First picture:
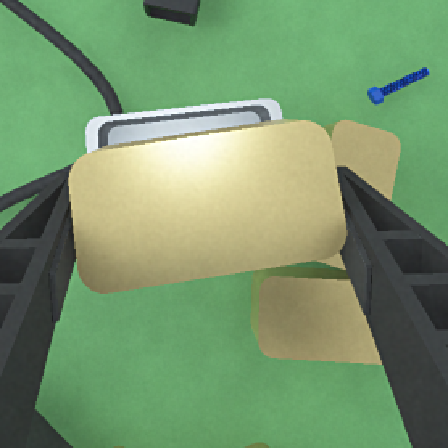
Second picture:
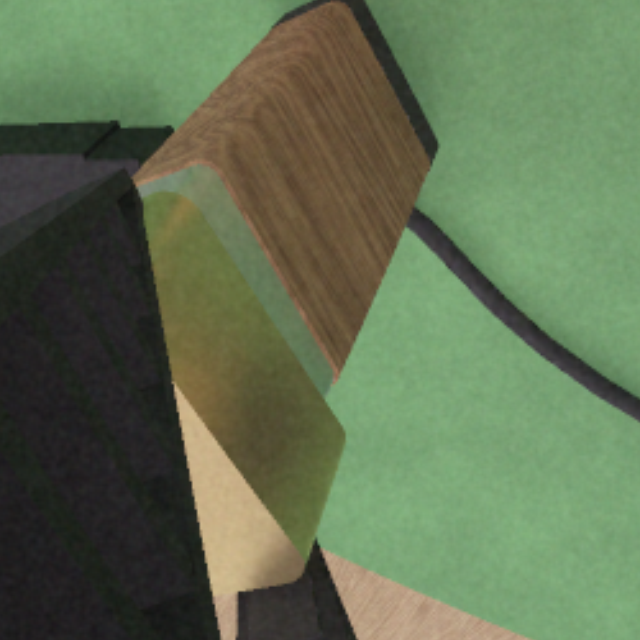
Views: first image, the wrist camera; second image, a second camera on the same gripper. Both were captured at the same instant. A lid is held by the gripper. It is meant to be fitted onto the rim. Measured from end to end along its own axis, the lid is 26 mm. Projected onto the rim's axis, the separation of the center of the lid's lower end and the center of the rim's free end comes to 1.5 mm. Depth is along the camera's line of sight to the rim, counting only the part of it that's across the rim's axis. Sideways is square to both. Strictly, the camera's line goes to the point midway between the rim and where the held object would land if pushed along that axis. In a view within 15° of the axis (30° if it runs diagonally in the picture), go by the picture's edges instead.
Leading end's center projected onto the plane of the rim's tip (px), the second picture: (208, 342)
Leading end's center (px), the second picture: (204, 348)
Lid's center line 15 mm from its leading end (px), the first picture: (205, 196)
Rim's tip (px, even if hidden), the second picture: (176, 367)

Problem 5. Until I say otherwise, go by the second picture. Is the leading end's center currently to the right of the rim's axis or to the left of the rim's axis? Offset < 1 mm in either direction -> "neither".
Right

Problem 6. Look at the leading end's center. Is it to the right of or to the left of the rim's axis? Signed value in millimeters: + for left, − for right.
-2.0

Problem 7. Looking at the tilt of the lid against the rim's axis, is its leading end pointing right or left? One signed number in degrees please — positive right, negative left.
-3

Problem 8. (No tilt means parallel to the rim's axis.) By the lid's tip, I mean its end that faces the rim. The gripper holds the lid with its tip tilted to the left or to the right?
The tip is tilted to the left.
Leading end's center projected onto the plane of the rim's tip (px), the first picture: (203, 187)

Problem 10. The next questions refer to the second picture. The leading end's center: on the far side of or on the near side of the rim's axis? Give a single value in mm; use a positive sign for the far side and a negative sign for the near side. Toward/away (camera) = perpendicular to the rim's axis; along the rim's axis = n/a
-8.4
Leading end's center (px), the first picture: (203, 188)
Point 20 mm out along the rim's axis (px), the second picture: (118, 450)
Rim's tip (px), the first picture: (187, 153)

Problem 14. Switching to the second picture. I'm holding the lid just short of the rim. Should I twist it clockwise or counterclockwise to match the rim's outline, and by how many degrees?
Clockwise, 2 degrees.

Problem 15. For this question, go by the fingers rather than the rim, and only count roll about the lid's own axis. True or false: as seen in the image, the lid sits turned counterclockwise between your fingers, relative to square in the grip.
True

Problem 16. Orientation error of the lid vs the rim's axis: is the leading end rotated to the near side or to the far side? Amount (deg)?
Far side, 3 degrees

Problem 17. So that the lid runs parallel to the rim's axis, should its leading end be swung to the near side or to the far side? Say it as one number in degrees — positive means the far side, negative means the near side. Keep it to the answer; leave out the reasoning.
-3
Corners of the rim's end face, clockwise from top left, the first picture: (84, 118), (279, 96), (292, 190), (90, 213)
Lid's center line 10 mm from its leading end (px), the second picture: (182, 389)
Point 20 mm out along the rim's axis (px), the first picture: (187, 151)

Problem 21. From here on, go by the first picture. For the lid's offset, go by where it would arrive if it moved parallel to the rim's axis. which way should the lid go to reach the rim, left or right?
left

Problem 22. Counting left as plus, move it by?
3.8 mm
